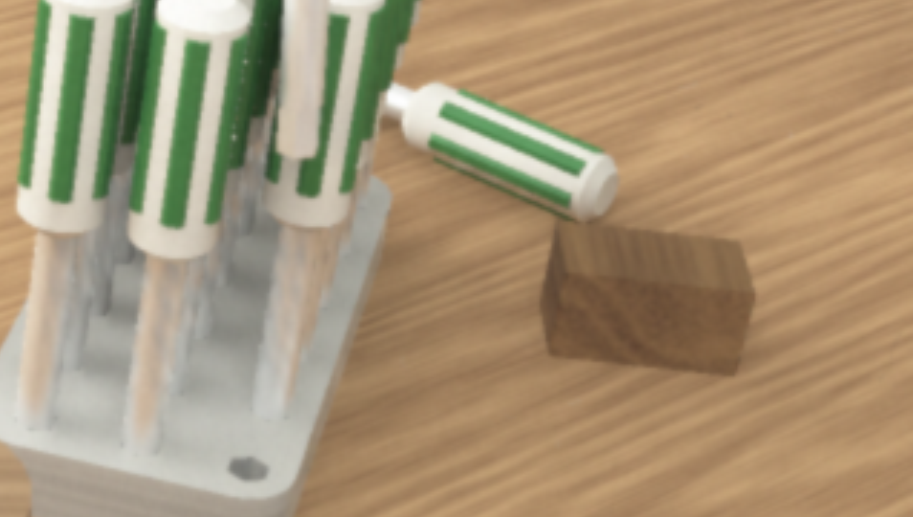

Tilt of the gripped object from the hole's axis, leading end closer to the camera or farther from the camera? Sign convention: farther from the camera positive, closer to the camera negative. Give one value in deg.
-7
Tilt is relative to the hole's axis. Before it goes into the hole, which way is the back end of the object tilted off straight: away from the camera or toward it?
The back end is tilted 7° away from the camera.
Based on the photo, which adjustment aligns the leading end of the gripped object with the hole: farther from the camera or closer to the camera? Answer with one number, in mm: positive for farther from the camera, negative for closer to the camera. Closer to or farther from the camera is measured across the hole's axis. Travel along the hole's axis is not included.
-0.1
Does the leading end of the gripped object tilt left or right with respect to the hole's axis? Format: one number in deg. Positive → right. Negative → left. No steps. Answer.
5
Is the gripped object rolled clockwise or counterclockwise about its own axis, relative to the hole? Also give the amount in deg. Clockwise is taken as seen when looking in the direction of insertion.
Unclear from this view: probably between 8° clockwise and 21° counterclockwise. I'd look again from closer, or from another side.
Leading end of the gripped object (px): (297, 152)
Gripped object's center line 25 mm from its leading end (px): (305, 26)
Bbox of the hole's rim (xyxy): [227, 457, 269, 481]
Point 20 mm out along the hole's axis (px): (262, 385)
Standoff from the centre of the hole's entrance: 72.3 mm
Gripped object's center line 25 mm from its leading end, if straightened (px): (316, 34)
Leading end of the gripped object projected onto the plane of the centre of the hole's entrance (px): (245, 468)
